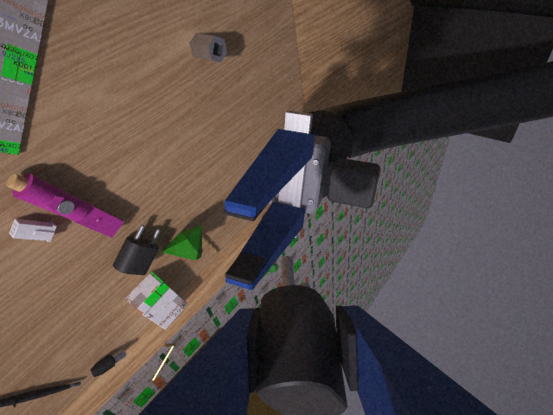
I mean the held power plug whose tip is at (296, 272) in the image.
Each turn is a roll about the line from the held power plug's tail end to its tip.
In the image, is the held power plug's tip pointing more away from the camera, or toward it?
away

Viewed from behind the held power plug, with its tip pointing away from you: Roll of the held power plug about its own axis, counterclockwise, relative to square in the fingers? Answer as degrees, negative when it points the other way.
21

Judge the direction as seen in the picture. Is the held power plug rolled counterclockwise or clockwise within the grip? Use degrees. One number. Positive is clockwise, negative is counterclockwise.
-21

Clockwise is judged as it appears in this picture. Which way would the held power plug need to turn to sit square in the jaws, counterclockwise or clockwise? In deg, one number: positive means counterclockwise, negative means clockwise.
-21
